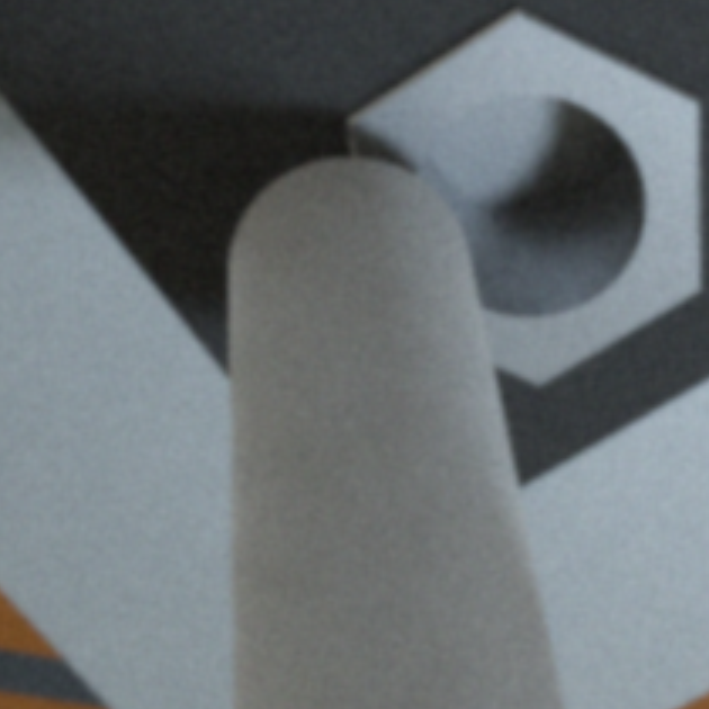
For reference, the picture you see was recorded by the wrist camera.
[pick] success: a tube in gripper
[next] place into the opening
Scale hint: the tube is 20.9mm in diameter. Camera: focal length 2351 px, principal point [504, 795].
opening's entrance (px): [529, 209]
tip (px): [350, 273]
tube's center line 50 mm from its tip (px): [382, 567]
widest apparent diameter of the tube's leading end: 240 px
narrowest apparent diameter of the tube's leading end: 224 px
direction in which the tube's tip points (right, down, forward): [-0.10, -0.59, 0.80]
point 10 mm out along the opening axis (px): [529, 255]
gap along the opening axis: 9.4 mm
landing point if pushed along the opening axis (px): [355, 230]
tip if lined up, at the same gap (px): [529, 252]
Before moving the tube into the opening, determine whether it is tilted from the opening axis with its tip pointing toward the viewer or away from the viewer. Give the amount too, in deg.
away, 1°
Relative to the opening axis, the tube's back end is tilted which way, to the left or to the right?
right
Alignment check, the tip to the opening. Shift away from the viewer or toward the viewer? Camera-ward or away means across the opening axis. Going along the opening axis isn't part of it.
toward
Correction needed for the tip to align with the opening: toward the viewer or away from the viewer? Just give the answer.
toward
